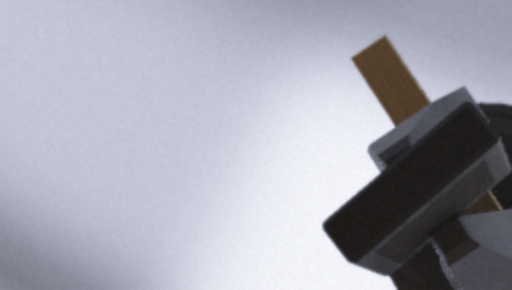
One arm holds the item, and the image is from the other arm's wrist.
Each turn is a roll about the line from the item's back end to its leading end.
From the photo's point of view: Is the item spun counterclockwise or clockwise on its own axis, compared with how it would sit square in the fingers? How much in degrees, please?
7° counterclockwise
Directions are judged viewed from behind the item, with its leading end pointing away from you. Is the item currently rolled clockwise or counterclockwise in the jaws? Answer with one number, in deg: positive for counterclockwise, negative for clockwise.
-7
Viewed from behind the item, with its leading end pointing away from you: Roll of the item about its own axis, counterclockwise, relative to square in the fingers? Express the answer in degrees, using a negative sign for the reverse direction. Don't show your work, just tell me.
-7
